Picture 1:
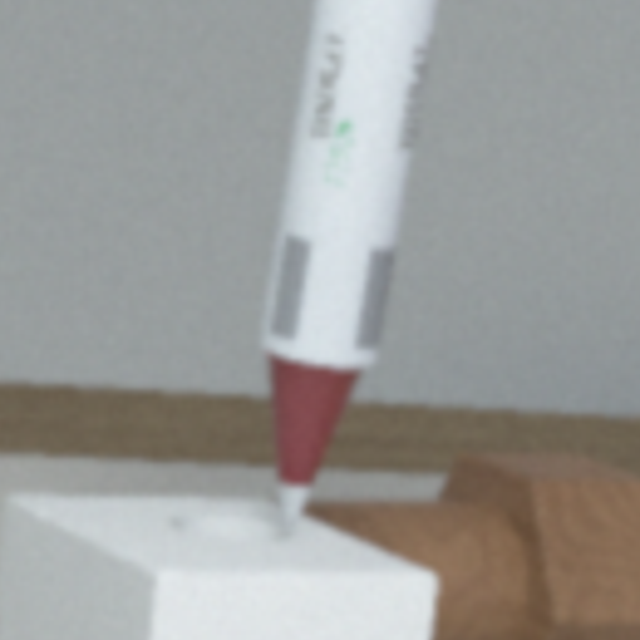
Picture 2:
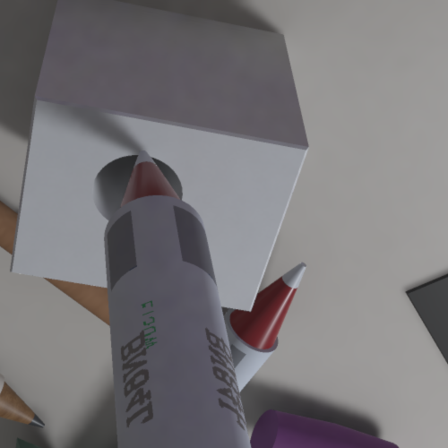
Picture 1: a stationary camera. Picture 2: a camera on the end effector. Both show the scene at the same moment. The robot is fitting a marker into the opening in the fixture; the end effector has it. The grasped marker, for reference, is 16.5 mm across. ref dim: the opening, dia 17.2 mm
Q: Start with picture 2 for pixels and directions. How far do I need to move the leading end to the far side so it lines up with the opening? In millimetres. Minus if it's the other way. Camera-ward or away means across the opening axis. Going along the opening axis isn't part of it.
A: 8.9
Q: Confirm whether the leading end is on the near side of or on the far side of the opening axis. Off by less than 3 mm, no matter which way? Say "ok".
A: near side
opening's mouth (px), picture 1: [231, 528]
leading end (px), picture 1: [287, 526]
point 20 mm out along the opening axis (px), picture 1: [246, 385]
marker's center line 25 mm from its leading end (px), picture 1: [316, 352]
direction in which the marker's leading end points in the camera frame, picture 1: [-0.16, 0.95, 0.27]
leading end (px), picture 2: [143, 154]
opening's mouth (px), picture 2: [137, 193]
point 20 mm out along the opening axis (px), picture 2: [134, 258]
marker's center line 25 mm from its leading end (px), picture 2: [154, 235]
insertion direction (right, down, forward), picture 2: [0.01, -0.60, 0.80]
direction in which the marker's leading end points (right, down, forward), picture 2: [-0.09, -0.61, 0.79]
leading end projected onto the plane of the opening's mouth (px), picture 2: [143, 153]
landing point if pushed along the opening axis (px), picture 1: [287, 528]
